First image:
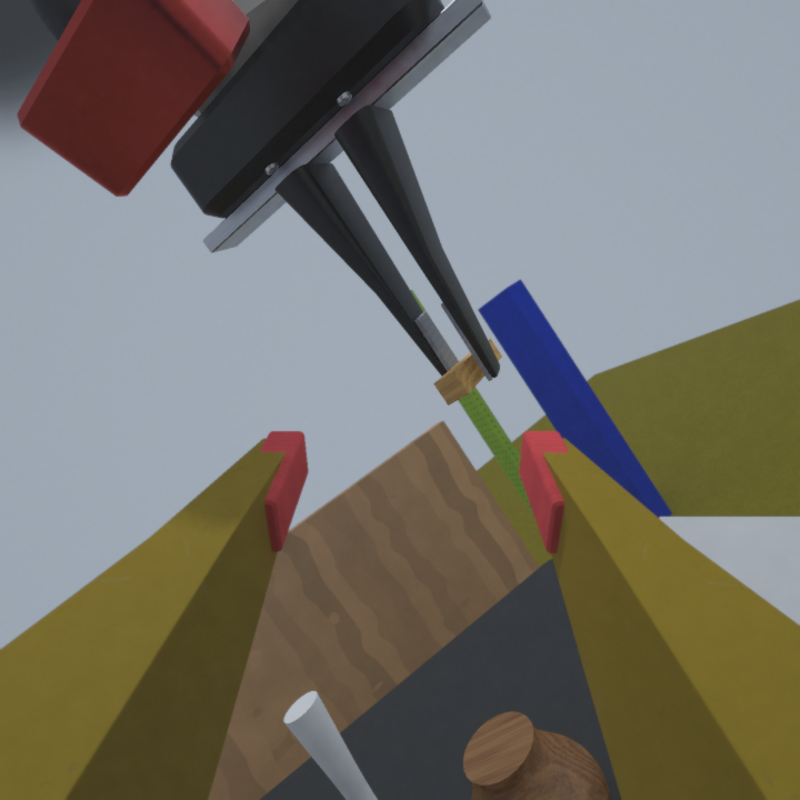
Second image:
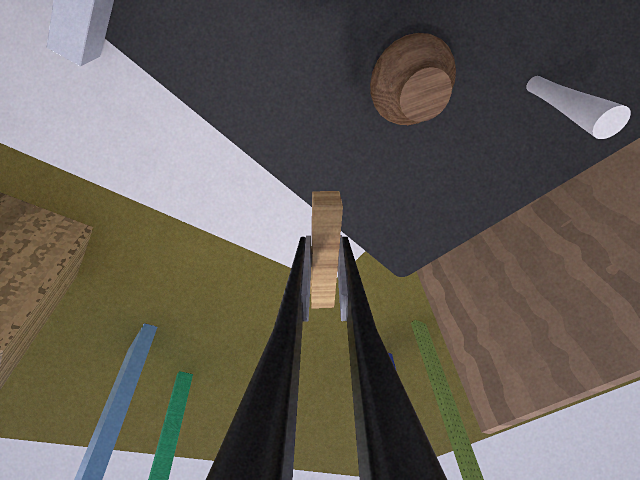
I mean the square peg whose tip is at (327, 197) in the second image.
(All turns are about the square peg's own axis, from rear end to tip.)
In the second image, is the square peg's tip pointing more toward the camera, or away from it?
Toward
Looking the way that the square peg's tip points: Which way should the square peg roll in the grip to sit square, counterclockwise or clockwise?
Counterclockwise
